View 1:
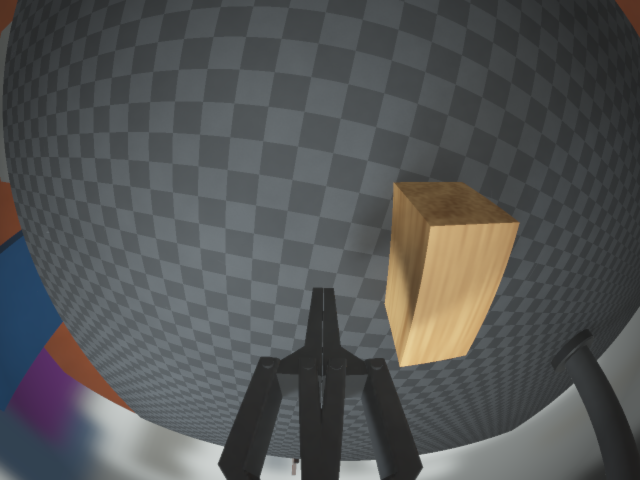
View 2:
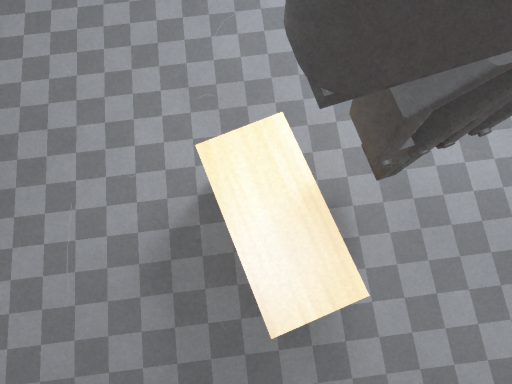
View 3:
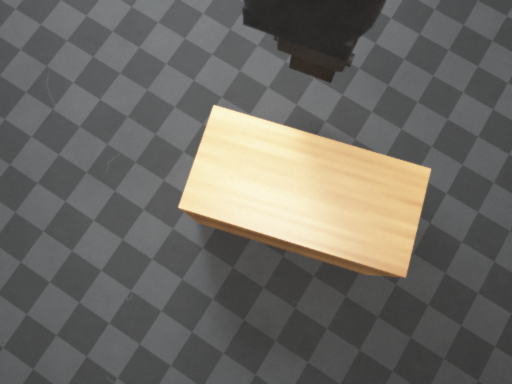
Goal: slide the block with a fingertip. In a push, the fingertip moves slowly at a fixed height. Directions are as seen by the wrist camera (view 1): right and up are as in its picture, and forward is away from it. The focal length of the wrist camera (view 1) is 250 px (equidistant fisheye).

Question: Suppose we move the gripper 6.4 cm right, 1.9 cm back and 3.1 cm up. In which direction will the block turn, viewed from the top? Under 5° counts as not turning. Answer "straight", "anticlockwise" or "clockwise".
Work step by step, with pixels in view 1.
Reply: The push goes from (323, 302) to (452, 244).
In view 1, it goes mostly right.
The center of mass is at (437, 275).
The push's line passes above the center of mass.
Pushing right, above the center of mass, turns it clockwise.
Answer: clockwise

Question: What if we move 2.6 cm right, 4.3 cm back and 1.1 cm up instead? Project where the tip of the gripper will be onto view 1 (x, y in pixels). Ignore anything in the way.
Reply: (394, 300)

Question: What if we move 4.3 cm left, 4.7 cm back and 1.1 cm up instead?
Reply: (207, 301)

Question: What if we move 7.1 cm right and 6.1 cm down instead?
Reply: (432, 385)

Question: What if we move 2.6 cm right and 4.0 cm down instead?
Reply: (367, 365)

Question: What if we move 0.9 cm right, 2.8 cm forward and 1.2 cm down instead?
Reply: (336, 308)

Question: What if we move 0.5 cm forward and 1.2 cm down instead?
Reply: (323, 320)

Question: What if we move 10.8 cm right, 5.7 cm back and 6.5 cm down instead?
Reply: (524, 424)
